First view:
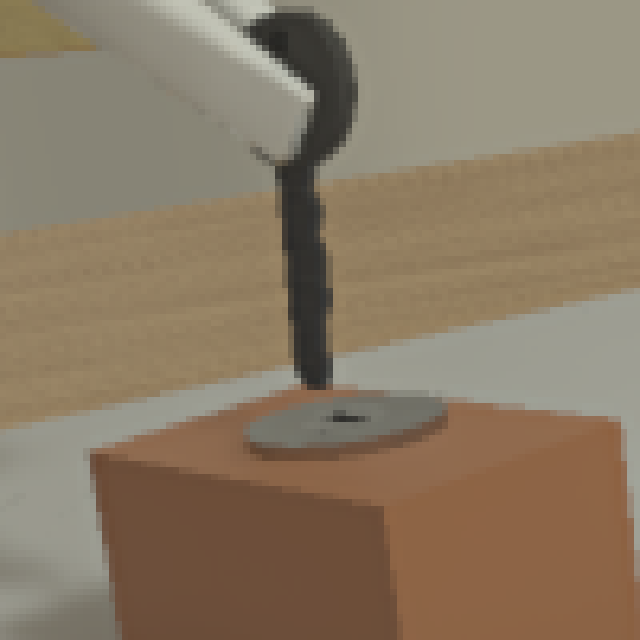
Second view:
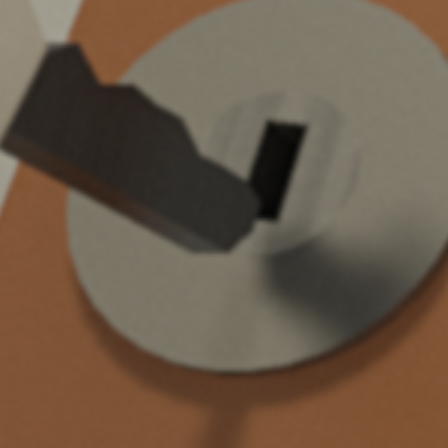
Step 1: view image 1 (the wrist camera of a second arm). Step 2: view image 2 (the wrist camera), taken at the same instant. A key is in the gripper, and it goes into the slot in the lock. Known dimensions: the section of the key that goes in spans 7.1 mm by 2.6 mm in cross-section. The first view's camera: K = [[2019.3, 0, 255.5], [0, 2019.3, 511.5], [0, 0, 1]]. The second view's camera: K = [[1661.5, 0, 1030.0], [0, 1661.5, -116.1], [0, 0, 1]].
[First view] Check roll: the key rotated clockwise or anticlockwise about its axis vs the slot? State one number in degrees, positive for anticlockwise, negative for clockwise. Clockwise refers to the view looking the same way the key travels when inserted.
7
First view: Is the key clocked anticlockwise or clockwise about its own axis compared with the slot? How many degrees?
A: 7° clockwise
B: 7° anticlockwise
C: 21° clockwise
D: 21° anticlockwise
B
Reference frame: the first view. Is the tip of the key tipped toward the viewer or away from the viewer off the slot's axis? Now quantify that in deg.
Toward, 2°
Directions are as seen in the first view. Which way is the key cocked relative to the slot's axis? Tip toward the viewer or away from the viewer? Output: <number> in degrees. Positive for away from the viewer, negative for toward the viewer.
-2
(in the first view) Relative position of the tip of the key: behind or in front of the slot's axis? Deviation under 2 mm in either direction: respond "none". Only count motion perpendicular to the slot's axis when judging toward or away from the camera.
Behind
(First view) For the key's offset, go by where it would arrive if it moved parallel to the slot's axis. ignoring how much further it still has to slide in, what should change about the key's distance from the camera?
make it closer
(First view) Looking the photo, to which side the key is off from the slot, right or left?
Left
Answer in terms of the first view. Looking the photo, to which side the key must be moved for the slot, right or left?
Right
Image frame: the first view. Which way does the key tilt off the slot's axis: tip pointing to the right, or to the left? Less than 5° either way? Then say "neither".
neither
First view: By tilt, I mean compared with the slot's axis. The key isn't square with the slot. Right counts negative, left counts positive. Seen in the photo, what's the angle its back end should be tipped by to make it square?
3°
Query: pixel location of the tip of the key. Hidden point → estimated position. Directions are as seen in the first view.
(318, 390)
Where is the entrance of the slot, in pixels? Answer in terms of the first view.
(344, 418)
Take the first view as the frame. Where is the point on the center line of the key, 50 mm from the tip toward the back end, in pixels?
(288, 48)
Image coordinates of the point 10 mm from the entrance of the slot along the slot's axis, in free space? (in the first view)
(335, 352)
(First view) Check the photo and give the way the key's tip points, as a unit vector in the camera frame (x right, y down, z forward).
[0.09, 0.97, 0.22]
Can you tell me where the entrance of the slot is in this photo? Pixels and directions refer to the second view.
(272, 170)
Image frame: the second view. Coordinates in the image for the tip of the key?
(239, 216)
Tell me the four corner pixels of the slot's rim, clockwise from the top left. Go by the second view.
(266, 119), (309, 124), (278, 223), (234, 218)
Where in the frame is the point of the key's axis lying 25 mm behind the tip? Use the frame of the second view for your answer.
(57, 105)
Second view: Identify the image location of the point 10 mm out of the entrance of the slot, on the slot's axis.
(223, 131)
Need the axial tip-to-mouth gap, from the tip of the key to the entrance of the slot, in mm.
4.1 mm
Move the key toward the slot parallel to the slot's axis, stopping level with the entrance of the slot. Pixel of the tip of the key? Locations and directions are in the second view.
(259, 230)
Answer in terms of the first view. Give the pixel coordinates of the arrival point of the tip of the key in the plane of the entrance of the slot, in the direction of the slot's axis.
(322, 416)
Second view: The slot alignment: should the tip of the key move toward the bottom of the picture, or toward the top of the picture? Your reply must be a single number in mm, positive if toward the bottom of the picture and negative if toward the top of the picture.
-4.7
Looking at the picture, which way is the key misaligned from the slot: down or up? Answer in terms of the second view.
Down
